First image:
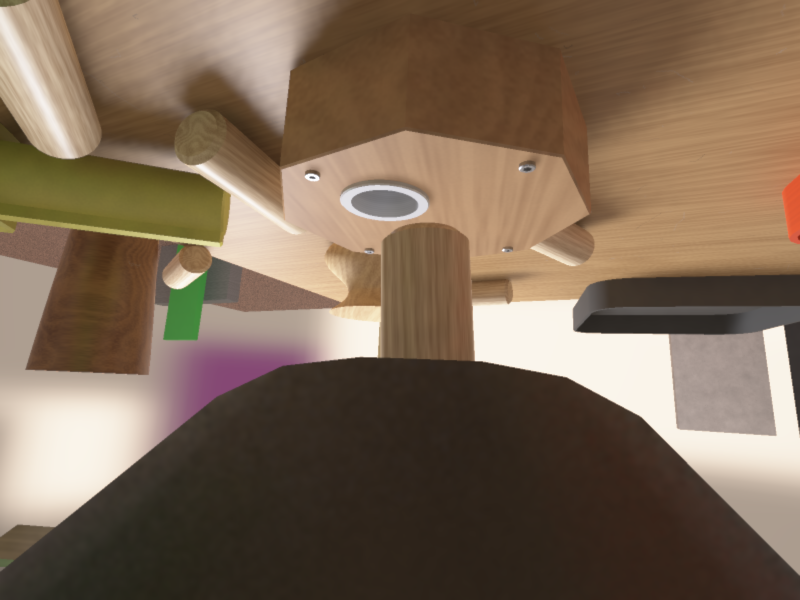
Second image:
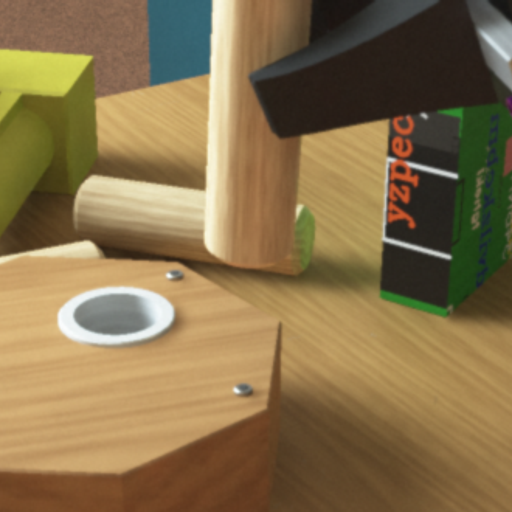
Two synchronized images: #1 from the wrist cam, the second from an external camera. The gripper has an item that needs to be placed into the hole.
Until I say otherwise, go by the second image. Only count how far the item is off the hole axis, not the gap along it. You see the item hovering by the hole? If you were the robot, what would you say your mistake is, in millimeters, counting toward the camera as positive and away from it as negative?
+8.2 mm
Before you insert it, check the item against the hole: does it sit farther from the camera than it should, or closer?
Closer
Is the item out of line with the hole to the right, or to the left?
right
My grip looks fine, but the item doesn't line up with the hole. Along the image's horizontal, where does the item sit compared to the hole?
To the right of it.
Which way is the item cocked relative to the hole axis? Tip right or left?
Left
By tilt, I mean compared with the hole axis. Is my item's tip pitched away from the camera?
Yes.
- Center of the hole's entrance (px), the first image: (384, 204)
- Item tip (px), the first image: (424, 236)
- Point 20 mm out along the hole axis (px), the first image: (381, 268)
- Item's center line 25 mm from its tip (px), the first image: (427, 347)
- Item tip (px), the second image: (249, 250)
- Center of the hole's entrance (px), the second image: (117, 313)
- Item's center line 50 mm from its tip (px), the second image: (260, 35)
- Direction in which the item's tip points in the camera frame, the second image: [-0.06, 0.81, 0.59]
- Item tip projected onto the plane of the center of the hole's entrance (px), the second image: (248, 329)
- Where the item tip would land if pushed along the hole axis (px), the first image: (427, 156)
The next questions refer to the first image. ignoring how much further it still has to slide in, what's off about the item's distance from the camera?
it's too close
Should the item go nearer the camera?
No
